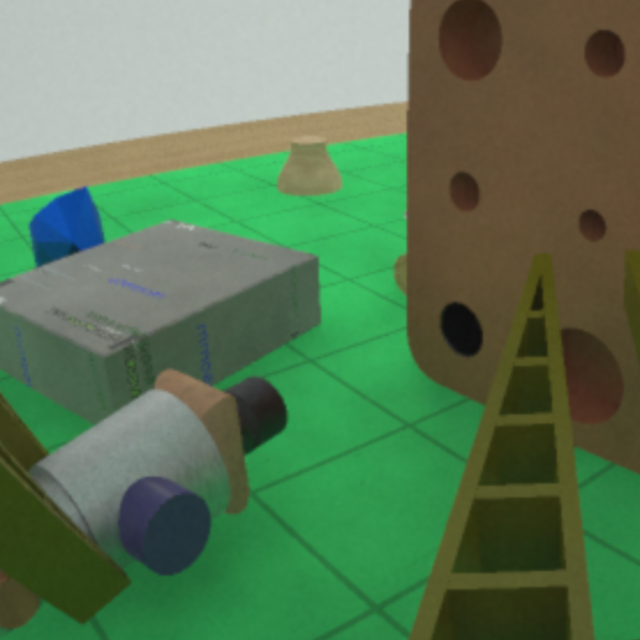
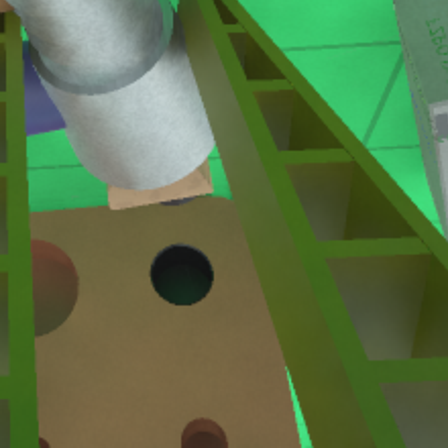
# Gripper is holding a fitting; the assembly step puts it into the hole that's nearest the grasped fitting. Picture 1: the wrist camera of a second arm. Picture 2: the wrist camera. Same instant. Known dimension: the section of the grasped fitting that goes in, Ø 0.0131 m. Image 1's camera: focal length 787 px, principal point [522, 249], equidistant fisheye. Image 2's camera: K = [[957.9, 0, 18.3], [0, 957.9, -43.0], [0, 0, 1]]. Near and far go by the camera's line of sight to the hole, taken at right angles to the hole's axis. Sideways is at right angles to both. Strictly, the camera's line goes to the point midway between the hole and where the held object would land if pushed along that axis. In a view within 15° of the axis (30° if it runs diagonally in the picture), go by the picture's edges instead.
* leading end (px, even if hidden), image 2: [174, 173]
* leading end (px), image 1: [265, 404]
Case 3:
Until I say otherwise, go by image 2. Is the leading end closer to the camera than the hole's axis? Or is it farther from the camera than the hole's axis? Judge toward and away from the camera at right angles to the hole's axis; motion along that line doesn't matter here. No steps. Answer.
closer
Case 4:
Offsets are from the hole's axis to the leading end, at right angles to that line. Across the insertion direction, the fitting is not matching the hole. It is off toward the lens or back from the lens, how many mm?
Toward the lens, 2.7 mm.
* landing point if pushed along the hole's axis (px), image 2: [183, 285]
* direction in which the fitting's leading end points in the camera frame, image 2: [0.34, 0.59, 0.74]
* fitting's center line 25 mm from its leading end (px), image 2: [141, 110]
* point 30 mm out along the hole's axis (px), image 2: [177, 223]
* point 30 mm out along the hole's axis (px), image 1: [372, 369]
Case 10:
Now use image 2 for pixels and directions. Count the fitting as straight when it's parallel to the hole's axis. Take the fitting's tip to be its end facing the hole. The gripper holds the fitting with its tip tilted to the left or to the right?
The tip is tilted to the right.
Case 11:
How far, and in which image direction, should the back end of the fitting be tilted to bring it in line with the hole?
10° to the right
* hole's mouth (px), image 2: [181, 274]
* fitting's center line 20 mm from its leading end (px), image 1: [194, 447]
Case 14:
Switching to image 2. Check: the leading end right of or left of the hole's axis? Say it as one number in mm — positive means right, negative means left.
+0.3
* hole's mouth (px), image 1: [460, 329]
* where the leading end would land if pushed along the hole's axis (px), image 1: [460, 320]
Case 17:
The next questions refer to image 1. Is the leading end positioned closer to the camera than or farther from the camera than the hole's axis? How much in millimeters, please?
1.4 mm closer
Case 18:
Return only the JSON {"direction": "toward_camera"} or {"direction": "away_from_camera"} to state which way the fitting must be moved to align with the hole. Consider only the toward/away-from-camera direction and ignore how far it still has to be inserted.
{"direction": "away_from_camera"}
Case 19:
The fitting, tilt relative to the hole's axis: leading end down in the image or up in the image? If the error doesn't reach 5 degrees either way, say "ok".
up
